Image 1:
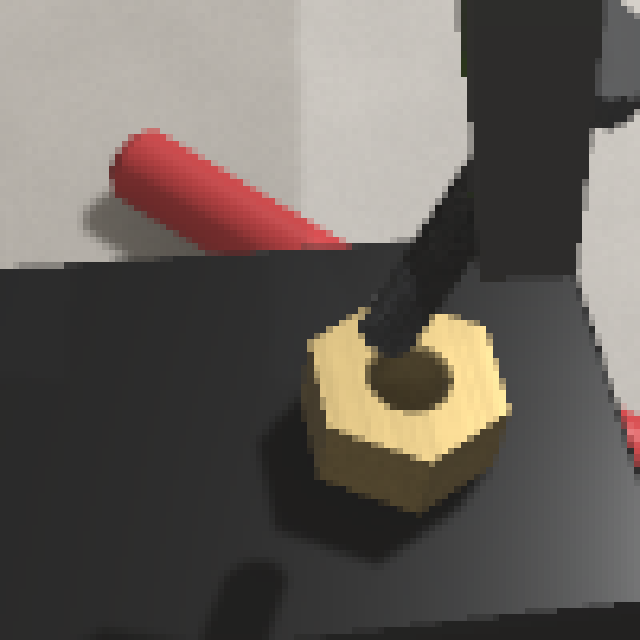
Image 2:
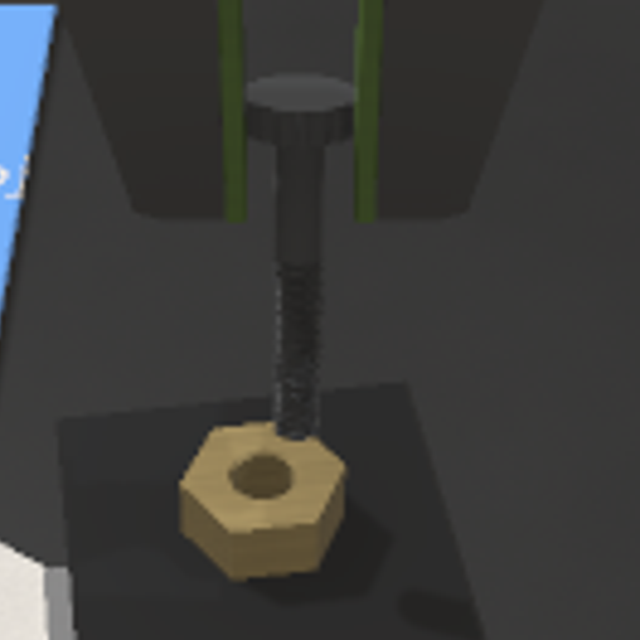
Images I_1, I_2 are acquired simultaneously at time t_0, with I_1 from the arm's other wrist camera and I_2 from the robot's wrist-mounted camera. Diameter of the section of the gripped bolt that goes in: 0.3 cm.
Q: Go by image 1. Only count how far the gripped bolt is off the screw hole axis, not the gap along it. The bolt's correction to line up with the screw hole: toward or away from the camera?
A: Away
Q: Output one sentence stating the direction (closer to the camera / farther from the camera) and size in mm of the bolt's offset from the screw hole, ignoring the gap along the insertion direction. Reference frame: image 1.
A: The bolt is 2.5 mm closer to the camera.
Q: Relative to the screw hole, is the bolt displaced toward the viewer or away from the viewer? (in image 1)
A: Toward the viewer
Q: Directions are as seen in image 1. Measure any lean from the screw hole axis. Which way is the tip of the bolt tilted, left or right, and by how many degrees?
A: Left, 16 degrees
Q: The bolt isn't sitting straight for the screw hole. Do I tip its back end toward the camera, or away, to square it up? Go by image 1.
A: Toward
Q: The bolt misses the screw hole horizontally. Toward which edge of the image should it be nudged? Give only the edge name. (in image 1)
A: right
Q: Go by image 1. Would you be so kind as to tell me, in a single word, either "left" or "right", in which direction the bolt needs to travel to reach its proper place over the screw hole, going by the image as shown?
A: right
